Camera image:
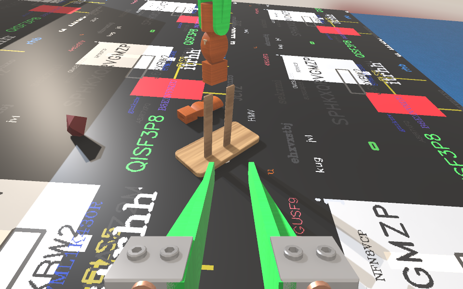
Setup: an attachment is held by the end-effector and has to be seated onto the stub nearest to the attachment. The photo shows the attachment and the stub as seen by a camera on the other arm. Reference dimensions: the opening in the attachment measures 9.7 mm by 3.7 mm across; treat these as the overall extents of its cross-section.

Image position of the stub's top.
(208,95)
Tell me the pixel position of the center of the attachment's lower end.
(215,81)
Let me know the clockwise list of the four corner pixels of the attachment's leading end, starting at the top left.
(202,81), (218,76), (227,80), (211,86)
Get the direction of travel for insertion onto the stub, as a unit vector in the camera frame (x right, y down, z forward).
[-0.06, 0.76, 0.65]
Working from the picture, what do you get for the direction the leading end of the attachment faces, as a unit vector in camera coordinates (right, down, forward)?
[-0.03, 0.82, 0.57]
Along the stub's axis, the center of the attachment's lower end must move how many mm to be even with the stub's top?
10.0 mm
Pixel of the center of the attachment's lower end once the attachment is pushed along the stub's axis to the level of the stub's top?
(214,92)
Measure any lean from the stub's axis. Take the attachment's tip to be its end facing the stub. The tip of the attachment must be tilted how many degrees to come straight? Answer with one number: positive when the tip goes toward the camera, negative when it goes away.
-5°
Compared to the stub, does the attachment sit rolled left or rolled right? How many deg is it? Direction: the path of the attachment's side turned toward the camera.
1° right
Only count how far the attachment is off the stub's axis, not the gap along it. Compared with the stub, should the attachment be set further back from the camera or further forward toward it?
Further forward
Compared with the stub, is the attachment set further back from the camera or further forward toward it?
Further back
